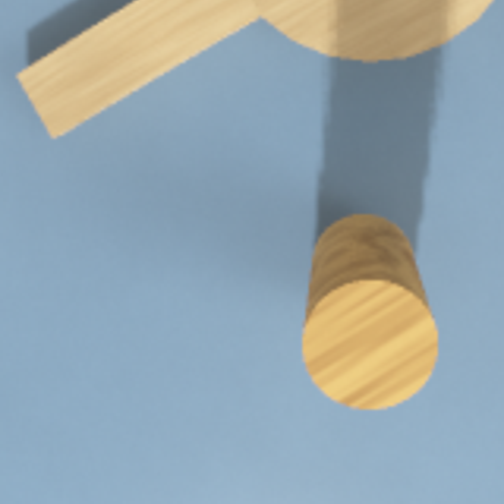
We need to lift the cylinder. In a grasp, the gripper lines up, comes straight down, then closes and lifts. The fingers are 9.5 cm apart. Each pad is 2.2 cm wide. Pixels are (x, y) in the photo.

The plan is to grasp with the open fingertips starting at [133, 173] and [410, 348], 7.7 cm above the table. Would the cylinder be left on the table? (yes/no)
yes
